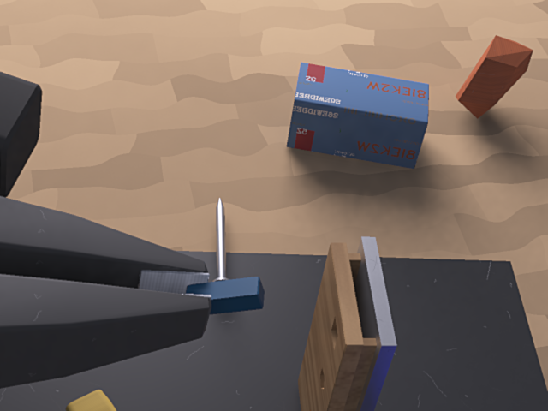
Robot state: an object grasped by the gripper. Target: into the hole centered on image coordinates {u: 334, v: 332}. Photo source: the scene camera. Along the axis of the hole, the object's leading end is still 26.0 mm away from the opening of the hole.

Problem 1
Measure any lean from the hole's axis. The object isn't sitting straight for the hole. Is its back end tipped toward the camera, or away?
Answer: Away
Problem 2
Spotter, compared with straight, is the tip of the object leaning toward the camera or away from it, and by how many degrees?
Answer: Toward the camera, 20°
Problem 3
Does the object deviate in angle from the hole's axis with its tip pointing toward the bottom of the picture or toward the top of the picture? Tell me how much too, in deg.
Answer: 6° up
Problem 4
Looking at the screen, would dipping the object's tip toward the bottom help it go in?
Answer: Yes
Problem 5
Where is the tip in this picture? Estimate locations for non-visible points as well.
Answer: (261, 292)
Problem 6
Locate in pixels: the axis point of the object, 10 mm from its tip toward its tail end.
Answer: (233, 295)
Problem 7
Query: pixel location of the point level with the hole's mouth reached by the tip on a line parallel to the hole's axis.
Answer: (337, 293)
